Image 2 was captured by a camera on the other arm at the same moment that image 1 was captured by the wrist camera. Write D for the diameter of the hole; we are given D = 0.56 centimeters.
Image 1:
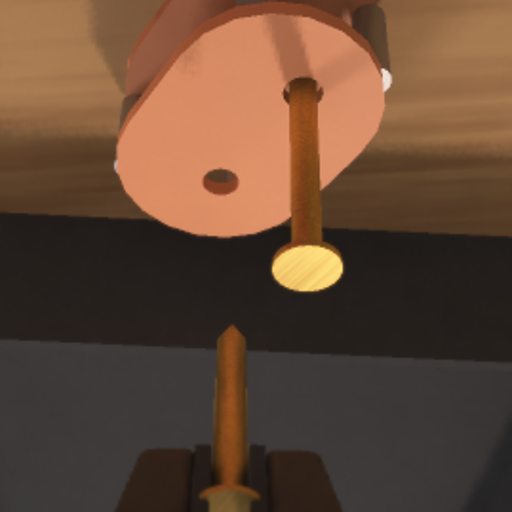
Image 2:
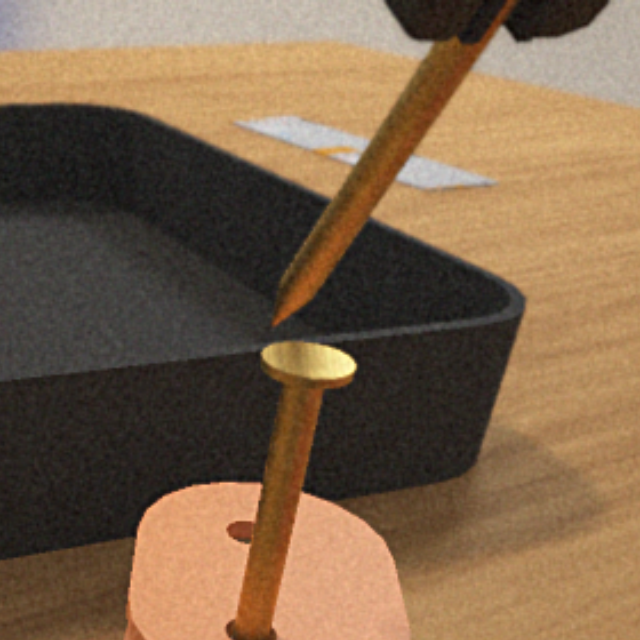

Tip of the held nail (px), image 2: [273, 323]
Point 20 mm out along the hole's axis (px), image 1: [216, 283]
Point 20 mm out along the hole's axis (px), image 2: [277, 384]
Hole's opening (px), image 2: [249, 532]
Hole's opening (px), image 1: [220, 182]
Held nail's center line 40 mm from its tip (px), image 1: [229, 482]
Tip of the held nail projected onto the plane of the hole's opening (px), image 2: [233, 536]
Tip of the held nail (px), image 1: [231, 326]
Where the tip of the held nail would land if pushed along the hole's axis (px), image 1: [235, 182]
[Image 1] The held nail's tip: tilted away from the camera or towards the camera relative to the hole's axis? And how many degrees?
Away, 30°
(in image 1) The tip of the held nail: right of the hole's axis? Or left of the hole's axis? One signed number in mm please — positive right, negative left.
2.3
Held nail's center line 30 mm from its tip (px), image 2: [425, 96]
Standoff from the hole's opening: 27.6 mm
